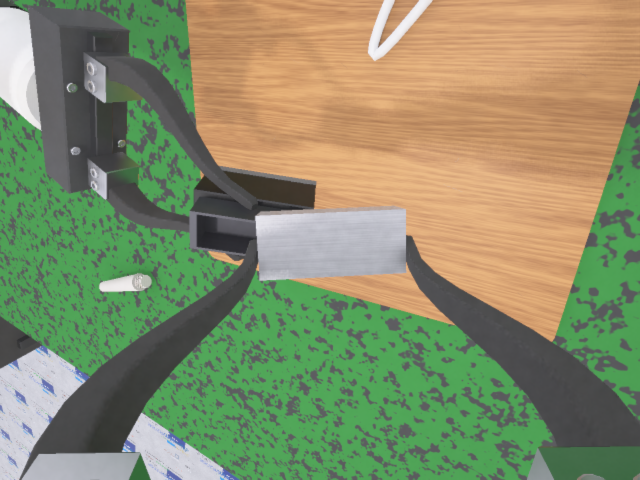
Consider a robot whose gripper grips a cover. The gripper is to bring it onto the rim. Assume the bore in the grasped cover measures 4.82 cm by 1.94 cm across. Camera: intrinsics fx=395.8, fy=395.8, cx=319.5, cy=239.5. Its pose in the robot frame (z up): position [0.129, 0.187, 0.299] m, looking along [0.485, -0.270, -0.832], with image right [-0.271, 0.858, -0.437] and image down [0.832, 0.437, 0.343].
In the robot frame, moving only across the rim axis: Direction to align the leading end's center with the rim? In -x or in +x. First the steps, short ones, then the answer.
Move right ≈ -32.1 mm, along [-0.08, 0.90, -0.44]
Move away from the camera ≈ 10.8 mm, along [1.00, 0.07, -0.04]
x: -32.1 × -0.08 + 10.8 × 1.0 = 13.4 mm
Answer: +x

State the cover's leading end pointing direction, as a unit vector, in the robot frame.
[0.36, -0.37, -0.85]

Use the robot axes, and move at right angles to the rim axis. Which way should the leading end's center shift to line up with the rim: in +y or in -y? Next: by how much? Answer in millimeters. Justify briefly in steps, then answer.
Move right ≈ -32.1 mm, along [-0.08, 0.90, -0.44]
Move away from the camera ≈ 10.8 mm, along [1.00, 0.07, -0.04]
y: -32.1 × 0.9 + 10.8 × 0.07 = -28.1 mm
Answer: 28.1 mm -y

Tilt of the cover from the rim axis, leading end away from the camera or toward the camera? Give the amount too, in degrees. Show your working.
If it were straight, the cover would be seen about 30° from end-on
It's seen about 9° from end-on
Its rear end leans 30 - 9 = 21° toward the camera, so its leading end points away from the camera
Answer: 21 degrees away

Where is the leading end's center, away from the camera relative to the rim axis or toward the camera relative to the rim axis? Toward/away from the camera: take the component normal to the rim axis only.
toward

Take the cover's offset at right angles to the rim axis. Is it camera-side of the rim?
Yes.

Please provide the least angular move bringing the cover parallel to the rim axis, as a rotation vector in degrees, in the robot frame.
[-2, 19, -9]

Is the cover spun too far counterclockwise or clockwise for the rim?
Counterclockwise

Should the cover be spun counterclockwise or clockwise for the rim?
Clockwise

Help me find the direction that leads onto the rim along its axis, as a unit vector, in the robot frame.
[0.00, -0.44, -0.90]

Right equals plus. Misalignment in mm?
32.1 mm
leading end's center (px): x=328, y=237
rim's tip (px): x=246, y=238
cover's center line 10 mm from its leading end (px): x=330, y=241
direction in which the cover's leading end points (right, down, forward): [-0.04, -0.15, 0.99]
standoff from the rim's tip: 6.0 mm
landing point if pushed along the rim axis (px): x=328, y=230
